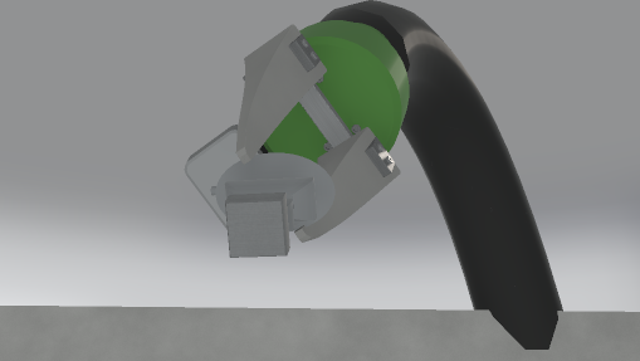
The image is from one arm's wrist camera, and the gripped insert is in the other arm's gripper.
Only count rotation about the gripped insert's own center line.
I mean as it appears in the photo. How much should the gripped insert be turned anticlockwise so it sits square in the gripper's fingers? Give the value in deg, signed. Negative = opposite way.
31.3
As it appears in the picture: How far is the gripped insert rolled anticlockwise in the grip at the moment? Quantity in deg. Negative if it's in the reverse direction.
-31.3
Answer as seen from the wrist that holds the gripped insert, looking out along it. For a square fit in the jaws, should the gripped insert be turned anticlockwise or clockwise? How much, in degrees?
Clockwise, 31.3°
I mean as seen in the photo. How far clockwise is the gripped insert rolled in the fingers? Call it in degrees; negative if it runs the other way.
31.3
